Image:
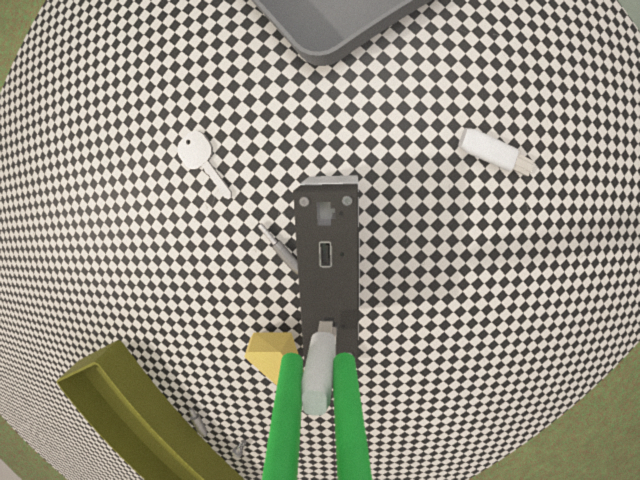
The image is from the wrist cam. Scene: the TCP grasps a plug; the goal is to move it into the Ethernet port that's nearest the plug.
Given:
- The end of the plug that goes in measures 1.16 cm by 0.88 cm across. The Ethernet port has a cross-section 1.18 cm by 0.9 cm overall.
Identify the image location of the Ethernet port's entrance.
(327, 326)
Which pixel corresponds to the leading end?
(326, 330)
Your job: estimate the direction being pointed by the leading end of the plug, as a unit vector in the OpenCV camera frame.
[0.10, -0.28, 0.96]
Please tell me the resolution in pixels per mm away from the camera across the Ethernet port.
1.5
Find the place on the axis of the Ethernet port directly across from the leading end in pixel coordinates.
(326, 335)
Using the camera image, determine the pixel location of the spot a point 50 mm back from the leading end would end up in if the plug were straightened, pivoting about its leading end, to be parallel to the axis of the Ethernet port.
(315, 393)
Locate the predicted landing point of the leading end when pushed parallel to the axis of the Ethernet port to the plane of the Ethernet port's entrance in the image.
(327, 322)
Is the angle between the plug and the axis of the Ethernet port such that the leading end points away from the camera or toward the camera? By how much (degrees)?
0.0°
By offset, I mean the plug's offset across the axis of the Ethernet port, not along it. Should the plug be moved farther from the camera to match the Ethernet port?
Yes
